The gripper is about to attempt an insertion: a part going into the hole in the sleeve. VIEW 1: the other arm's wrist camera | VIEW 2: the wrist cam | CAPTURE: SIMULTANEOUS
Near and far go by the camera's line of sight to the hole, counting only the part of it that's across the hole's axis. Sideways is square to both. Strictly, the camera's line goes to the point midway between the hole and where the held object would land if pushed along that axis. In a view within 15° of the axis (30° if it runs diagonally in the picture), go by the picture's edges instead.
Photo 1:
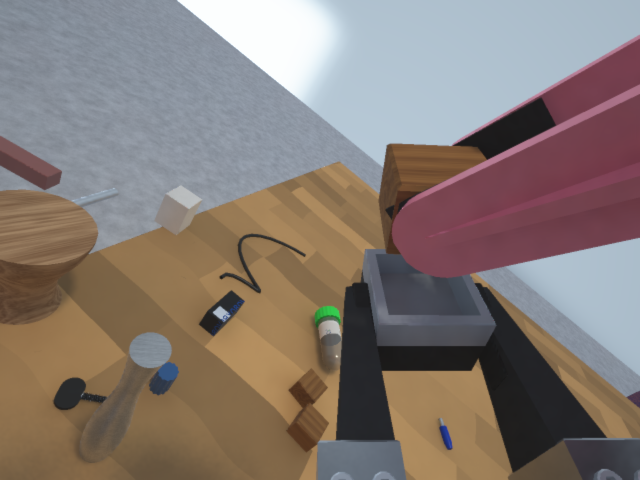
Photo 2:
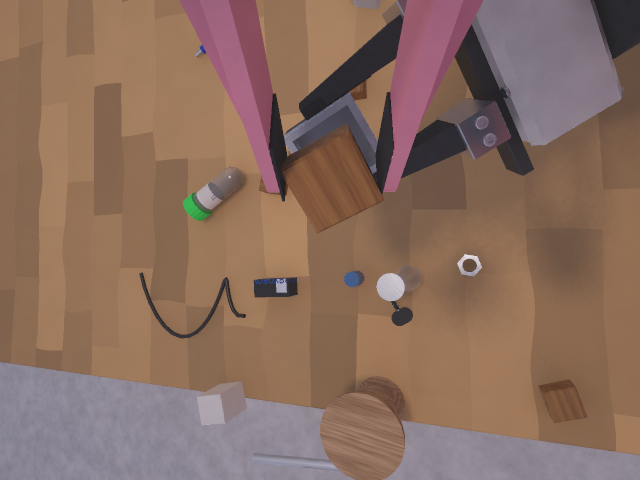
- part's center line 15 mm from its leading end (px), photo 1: [438, 184]
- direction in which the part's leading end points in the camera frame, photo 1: [-0.02, 0.78, 0.62]

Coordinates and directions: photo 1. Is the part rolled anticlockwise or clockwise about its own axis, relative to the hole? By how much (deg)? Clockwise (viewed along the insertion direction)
clockwise, 4.1 degrees

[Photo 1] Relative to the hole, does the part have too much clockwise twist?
Yes.
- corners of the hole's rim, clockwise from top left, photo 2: [292, 141], [347, 104], [380, 160], [326, 193]
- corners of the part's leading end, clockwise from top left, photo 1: [381, 205], [457, 208], [480, 258], [388, 253]
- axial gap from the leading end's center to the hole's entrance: 18.2 mm
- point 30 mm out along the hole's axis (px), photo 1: [447, 201]
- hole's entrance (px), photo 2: [336, 151]
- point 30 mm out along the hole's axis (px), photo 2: [337, 168]

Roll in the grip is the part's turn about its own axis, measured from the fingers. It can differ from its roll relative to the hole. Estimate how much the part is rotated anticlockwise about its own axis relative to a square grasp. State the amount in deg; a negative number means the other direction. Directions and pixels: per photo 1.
+28.1
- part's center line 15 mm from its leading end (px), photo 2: [332, 181]
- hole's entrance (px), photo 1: [423, 281]

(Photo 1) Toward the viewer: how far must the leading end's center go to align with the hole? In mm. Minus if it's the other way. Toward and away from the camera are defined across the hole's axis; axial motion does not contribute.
+2.4
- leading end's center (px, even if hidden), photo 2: [332, 170]
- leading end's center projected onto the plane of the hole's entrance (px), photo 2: [332, 160]

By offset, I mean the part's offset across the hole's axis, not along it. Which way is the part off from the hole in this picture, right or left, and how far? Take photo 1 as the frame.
Left, 3.4 mm

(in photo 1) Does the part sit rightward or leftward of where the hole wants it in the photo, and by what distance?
Leftward, 3.4 mm
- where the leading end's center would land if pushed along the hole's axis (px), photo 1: [414, 274]
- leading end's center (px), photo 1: [426, 229]

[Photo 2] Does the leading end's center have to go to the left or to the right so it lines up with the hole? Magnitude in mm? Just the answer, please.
right, 1.8 mm

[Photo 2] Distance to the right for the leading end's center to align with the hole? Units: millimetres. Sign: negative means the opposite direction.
+1.8
